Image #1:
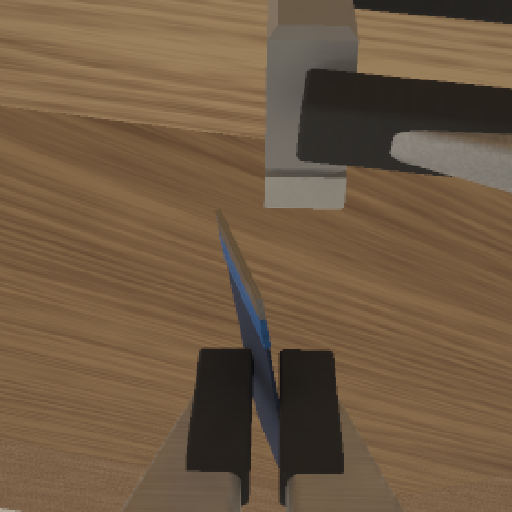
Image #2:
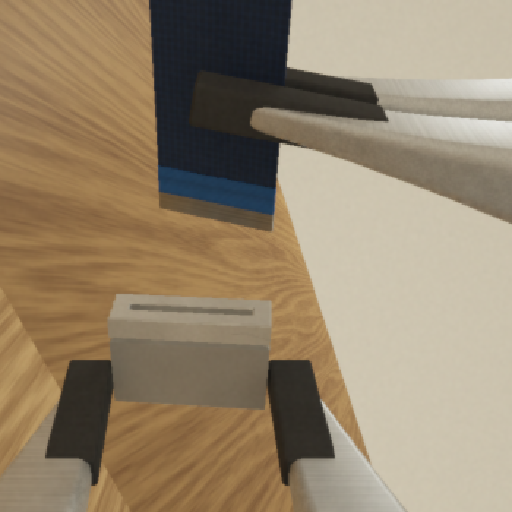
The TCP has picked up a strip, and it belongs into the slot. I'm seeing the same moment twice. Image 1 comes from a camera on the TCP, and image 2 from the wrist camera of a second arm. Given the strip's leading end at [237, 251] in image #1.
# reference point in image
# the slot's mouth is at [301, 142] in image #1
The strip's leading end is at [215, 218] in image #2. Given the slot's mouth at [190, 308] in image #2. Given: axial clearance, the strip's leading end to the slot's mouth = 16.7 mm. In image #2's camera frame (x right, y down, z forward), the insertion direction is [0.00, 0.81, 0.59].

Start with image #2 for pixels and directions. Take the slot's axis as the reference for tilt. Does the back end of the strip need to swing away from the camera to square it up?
Yes
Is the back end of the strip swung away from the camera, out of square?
No
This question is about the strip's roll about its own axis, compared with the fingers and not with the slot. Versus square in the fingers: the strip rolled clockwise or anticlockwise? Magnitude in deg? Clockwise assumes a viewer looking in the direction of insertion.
clockwise, 17 degrees
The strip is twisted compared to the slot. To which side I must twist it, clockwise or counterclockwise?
Counterclockwise
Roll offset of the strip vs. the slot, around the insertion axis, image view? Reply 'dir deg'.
cw 17
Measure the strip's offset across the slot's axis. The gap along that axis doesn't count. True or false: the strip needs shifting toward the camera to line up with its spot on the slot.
True
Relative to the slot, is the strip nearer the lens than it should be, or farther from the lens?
Farther
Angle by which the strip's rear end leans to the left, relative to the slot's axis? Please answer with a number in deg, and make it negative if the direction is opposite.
0
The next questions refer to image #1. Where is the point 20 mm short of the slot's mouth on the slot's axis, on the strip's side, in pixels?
[296, 252]
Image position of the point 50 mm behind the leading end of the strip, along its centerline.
[275, 453]
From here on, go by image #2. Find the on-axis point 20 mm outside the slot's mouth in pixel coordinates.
[190, 222]
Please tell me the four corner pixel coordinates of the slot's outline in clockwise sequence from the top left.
[130, 303], [252, 308], [252, 314], [128, 308]
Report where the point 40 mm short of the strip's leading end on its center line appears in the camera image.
[217, 15]
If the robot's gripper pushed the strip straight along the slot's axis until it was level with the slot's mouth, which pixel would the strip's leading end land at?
[213, 287]
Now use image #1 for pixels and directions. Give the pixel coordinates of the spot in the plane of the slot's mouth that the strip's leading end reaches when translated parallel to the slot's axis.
[235, 157]
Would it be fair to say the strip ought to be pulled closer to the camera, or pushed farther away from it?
pushed
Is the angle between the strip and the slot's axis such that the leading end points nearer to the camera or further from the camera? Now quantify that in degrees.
0 degrees
